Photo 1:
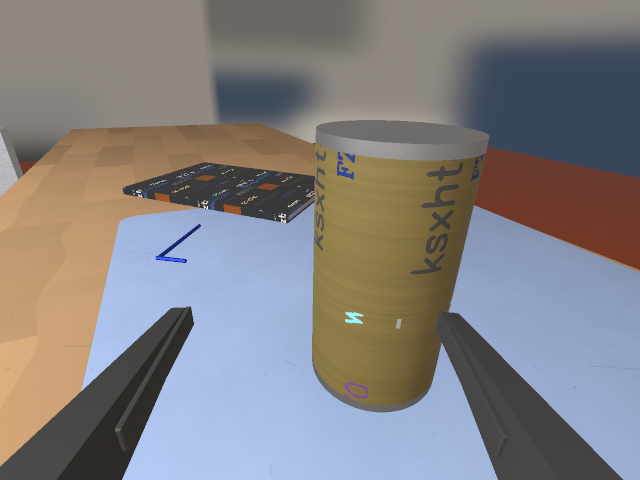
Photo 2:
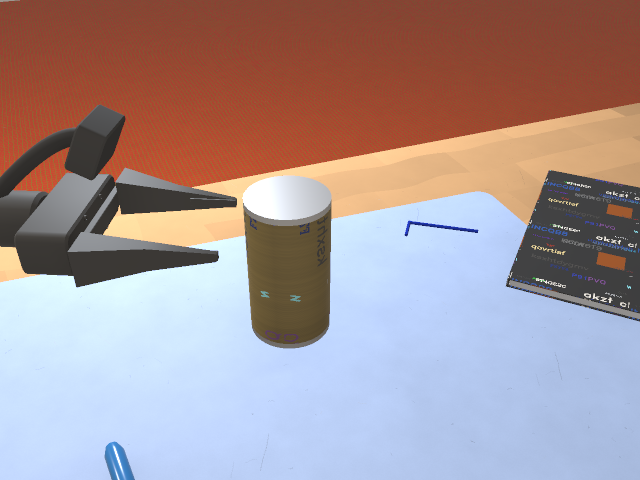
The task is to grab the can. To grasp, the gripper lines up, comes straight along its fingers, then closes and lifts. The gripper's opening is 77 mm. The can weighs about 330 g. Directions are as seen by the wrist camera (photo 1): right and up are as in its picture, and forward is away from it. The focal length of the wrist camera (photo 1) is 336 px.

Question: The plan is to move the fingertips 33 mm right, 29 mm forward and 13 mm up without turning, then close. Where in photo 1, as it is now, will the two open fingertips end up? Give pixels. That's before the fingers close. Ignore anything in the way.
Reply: [303, 265] and [494, 269]

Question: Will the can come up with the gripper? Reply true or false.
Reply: false

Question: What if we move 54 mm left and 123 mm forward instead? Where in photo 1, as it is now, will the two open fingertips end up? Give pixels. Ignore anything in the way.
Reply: [181, 274] and [294, 277]

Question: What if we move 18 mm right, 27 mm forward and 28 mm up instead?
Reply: [264, 229] and [459, 233]
